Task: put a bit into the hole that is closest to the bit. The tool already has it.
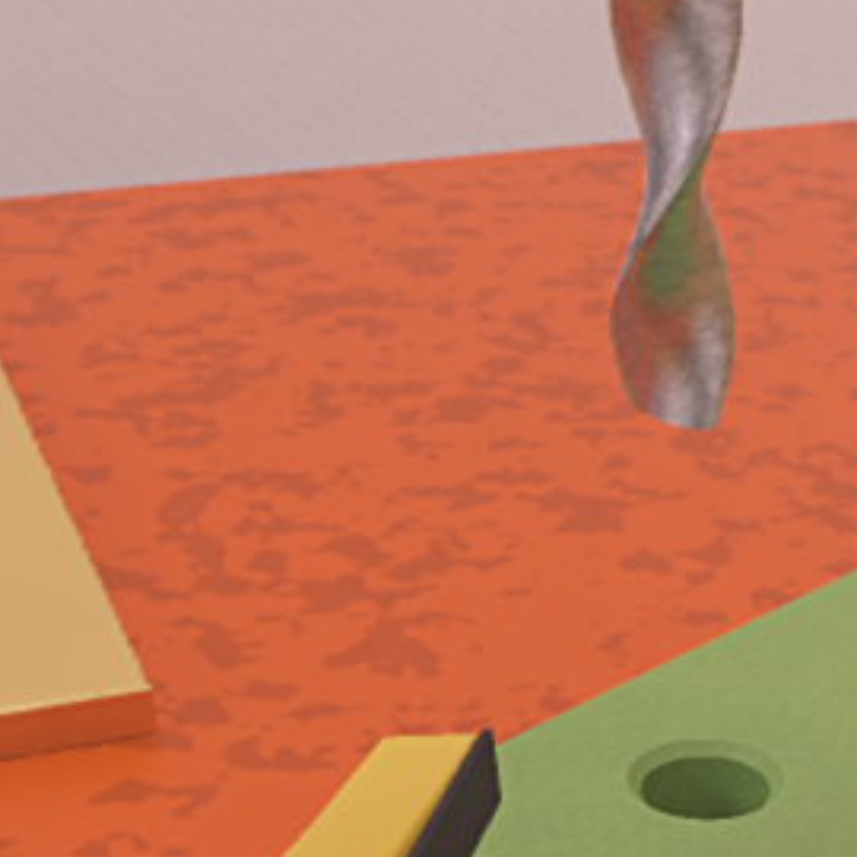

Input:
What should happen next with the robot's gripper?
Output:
Shift the bit 3.0 mm right and 2.1 mm to the near side. Then push it straight in.
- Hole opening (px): [705, 778]
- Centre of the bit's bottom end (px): [671, 410]
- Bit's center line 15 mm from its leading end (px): [673, 203]
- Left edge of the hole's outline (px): [640, 777]
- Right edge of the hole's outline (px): [771, 779]
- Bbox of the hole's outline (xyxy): [640, 745, 771, 812]
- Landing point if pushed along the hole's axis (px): [667, 763]
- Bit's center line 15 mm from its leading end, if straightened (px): [673, 203]
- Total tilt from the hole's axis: 0°
